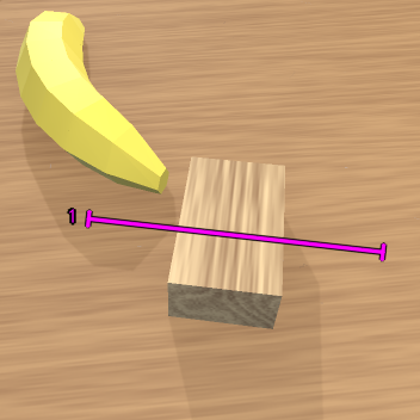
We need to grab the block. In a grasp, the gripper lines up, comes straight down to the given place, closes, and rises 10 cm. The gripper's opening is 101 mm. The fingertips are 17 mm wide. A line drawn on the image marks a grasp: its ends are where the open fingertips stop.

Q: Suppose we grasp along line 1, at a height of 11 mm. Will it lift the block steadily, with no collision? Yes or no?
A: Yes
